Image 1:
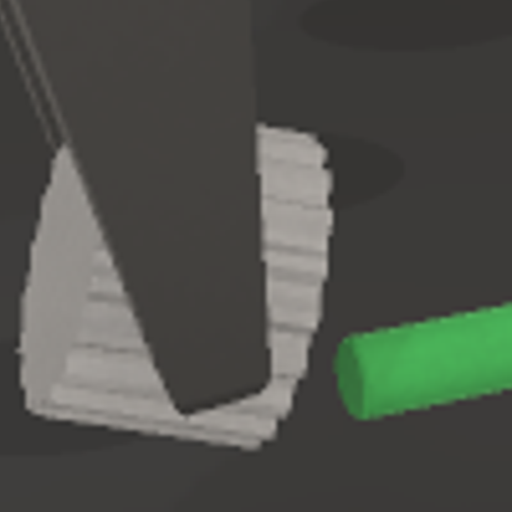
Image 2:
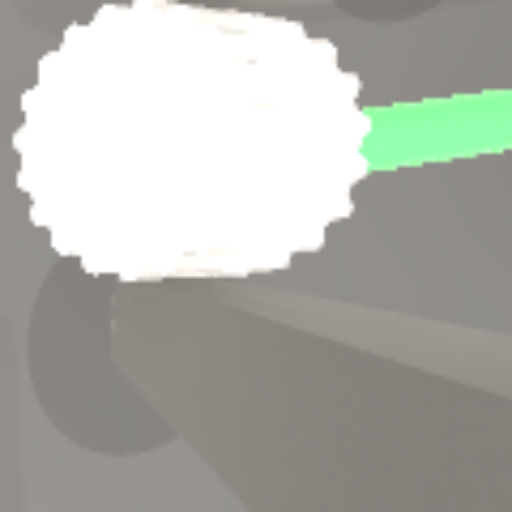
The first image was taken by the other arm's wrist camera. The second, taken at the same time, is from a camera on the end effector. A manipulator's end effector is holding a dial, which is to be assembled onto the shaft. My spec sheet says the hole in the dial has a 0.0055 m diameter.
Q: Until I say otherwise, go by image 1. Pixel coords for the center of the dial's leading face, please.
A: (281, 290)
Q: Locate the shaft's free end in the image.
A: (349, 379)
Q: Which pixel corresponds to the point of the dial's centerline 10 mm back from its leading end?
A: (122, 263)
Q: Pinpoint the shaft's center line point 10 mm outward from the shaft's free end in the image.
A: (195, 411)
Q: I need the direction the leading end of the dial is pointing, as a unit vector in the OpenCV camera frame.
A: [0.91, 0.21, 0.36]
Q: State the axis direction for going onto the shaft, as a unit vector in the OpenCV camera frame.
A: [0.88, -0.12, 0.45]
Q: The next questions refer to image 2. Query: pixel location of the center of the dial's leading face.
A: (239, 146)
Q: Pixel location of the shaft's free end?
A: (224, 162)
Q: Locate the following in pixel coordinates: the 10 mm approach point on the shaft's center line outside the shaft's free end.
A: (117, 178)
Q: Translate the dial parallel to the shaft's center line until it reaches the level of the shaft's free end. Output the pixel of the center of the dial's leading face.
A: (277, 140)
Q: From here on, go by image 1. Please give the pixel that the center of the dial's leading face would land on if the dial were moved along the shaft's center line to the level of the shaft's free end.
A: (333, 280)
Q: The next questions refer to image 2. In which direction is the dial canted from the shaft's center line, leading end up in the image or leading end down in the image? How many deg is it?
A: 6° down
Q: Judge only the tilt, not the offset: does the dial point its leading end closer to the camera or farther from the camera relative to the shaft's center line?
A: Farther
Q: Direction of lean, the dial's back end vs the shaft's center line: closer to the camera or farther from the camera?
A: Closer
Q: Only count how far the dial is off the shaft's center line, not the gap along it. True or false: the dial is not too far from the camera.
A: True
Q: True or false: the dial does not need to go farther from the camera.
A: False
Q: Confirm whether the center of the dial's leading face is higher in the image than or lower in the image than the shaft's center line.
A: Higher
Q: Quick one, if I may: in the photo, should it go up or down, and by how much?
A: Down, 1 mm
